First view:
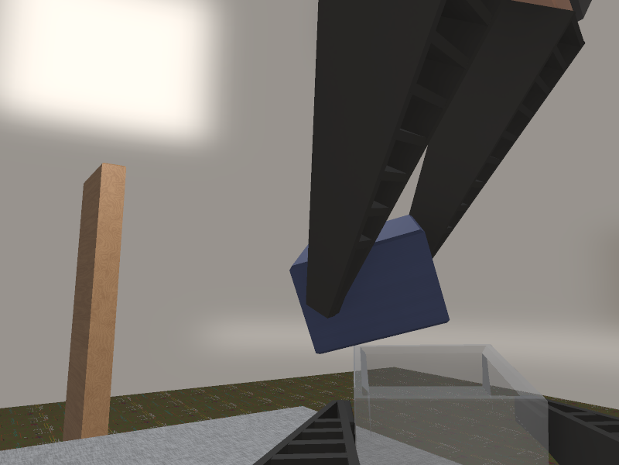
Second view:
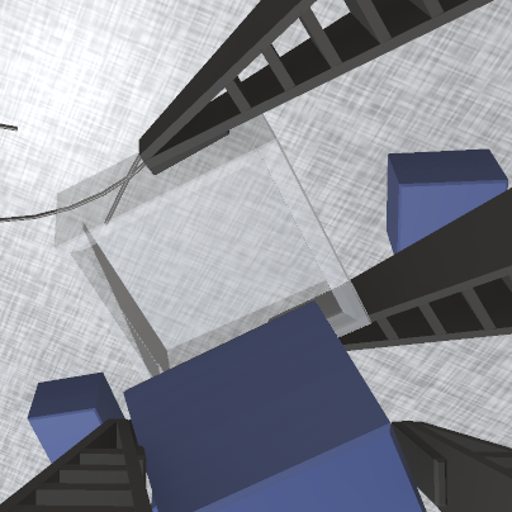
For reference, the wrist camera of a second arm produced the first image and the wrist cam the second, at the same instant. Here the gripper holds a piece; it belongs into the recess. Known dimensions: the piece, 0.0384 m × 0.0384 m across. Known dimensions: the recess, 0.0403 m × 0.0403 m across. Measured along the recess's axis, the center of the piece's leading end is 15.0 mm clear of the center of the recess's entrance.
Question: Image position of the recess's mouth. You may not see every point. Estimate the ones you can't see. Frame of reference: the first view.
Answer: [432, 367]
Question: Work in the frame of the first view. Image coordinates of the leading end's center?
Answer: [380, 317]
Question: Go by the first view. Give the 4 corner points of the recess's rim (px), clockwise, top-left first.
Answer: [365, 348], [481, 347], [524, 392], [369, 392]
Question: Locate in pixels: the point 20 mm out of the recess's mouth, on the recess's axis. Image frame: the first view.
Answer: [431, 303]
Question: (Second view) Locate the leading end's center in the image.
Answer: [248, 396]
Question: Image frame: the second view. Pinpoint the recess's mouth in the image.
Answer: [216, 287]
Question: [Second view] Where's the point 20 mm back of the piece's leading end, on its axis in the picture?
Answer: [291, 492]
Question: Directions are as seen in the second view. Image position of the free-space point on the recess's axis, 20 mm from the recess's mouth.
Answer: [234, 351]
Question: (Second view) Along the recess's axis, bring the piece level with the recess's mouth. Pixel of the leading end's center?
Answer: [233, 346]
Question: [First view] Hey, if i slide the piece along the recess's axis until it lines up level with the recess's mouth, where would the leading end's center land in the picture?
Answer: [381, 363]
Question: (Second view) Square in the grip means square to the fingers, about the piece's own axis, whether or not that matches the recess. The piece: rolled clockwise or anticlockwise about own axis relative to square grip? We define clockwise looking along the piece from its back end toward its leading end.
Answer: Anticlockwise
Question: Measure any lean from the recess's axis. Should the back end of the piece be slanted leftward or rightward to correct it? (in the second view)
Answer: It should be slanted leftward.
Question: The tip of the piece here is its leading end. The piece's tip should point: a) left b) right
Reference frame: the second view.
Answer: b
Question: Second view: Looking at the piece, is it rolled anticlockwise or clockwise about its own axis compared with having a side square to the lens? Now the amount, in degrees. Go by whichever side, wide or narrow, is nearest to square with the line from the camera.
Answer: Anticlockwise, 4°
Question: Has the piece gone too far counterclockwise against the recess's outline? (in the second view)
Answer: No
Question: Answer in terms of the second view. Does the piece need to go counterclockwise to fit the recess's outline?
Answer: Yes
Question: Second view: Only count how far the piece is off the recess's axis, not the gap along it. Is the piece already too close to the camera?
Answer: No
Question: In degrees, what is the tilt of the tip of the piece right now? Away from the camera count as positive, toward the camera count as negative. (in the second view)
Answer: -13°
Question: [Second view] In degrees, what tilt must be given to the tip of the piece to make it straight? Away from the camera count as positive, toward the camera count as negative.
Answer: +13°
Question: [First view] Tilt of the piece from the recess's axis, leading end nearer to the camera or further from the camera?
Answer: Further
